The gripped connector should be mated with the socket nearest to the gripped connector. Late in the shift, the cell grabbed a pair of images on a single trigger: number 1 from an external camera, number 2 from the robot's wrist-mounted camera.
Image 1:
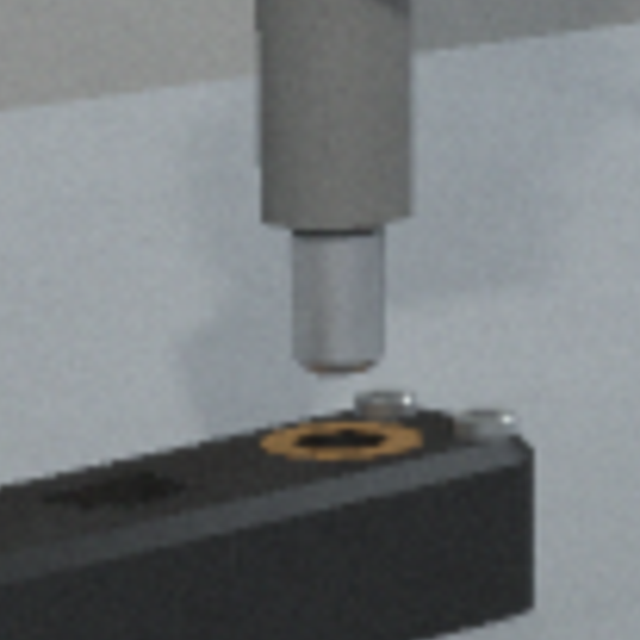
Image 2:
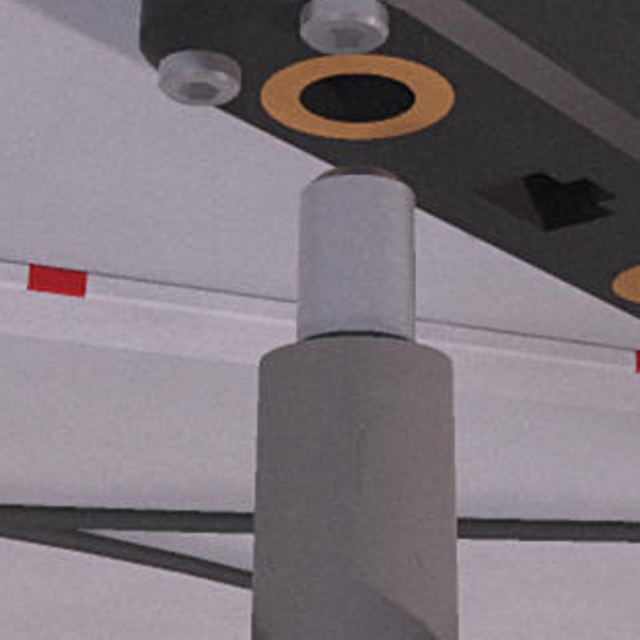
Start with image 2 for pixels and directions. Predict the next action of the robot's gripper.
It's lined up and straight, so push it straight in.
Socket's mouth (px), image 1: [340, 440]
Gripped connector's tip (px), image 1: [339, 368]
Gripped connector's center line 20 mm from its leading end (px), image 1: [335, 150]
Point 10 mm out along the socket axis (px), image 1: [338, 333]
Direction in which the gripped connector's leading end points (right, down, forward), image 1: [0.08, 0.95, 0.30]
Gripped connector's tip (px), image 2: [356, 181]
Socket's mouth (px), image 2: [357, 98]
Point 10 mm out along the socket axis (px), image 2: [356, 222]
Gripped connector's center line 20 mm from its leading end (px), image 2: [355, 450]
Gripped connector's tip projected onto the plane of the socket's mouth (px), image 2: [357, 98]
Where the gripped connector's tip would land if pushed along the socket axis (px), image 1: [340, 440]
